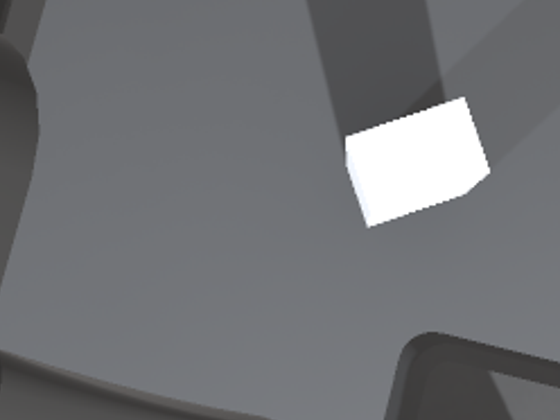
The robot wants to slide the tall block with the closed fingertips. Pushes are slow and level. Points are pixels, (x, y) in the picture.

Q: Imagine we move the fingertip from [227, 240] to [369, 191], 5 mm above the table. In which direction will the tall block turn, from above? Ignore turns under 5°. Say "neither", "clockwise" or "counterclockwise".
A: neither
